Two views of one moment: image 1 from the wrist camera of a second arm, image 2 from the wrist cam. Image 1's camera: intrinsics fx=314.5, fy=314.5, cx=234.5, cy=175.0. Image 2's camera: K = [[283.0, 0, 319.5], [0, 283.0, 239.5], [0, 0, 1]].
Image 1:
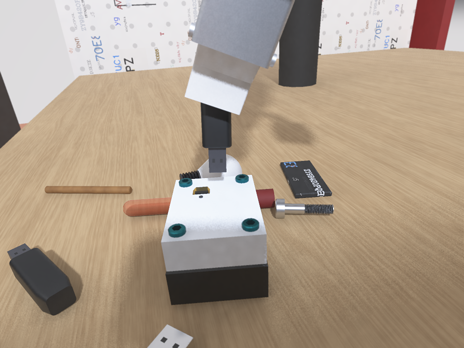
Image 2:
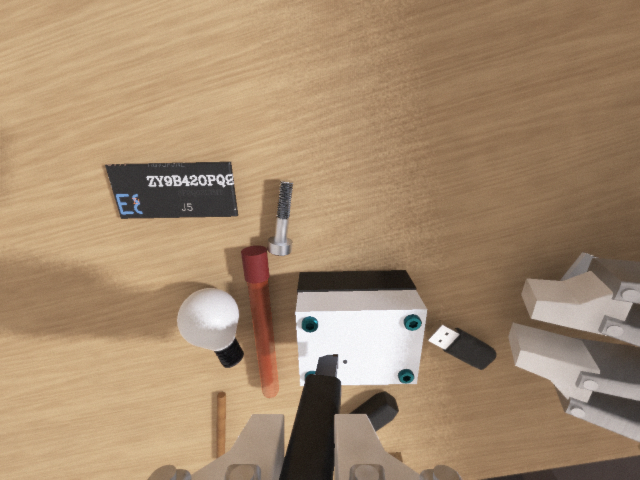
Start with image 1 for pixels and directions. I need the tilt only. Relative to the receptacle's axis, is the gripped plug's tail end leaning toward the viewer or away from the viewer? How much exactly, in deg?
9° away

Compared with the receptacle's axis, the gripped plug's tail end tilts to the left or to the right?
right

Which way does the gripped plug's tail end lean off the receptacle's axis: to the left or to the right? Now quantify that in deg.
3° right

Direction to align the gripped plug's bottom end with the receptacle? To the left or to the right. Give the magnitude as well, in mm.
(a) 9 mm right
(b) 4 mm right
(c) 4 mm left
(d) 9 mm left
d

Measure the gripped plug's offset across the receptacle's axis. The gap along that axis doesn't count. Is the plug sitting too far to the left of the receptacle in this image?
No
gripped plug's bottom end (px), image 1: [218, 170]
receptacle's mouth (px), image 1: [201, 190]
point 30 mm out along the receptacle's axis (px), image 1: [195, 130]
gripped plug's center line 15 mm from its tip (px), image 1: [217, 139]
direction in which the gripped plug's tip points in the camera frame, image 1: [0.01, 0.96, 0.28]
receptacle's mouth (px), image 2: [329, 361]
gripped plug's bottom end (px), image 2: [328, 363]
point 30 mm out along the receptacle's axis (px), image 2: [332, 432]
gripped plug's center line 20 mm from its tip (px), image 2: [319, 409]
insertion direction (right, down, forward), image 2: [0.00, -0.37, 0.93]
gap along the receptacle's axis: 10 mm
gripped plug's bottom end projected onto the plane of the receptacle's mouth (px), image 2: [327, 345]
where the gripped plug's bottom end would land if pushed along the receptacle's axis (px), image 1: [219, 188]

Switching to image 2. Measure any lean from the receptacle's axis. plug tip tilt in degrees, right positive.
9

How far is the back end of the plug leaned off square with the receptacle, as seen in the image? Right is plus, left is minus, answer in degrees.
-9°
